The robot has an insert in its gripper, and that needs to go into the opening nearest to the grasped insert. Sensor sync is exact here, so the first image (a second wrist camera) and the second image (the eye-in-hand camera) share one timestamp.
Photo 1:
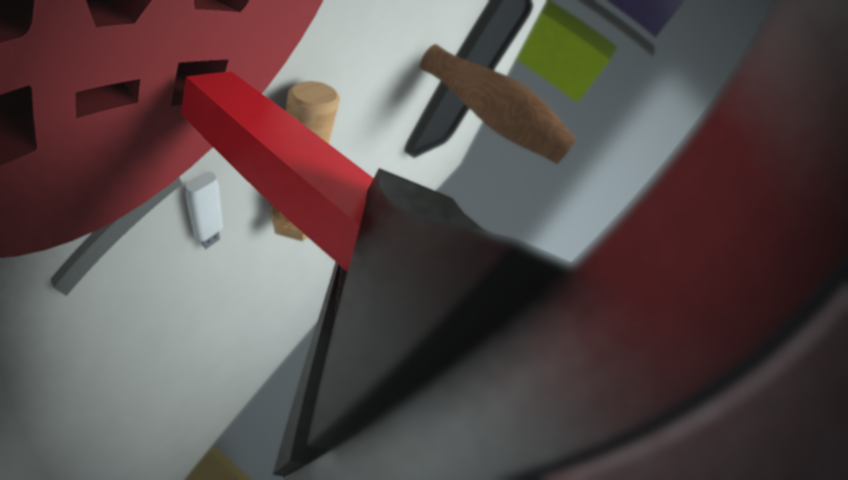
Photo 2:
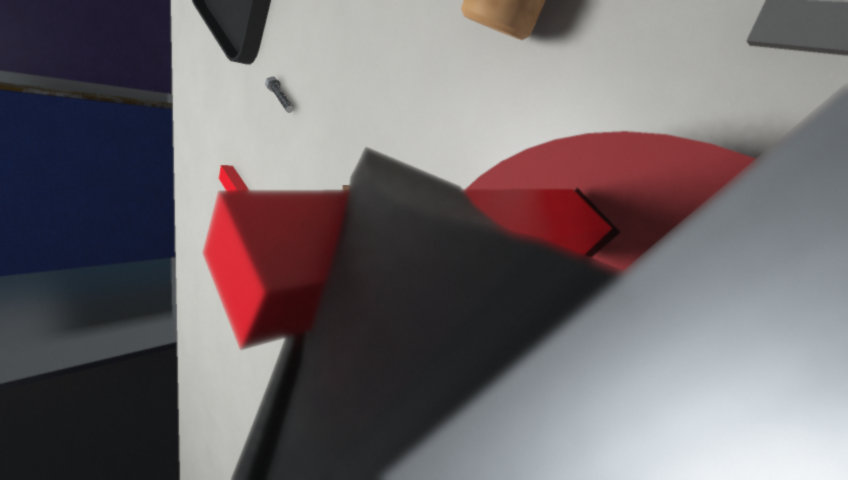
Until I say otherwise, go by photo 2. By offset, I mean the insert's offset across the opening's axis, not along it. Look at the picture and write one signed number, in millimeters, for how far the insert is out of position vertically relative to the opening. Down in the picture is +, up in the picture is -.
-1 mm

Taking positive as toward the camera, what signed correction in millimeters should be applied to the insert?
-1 mm

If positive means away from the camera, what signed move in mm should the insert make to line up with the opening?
+1 mm
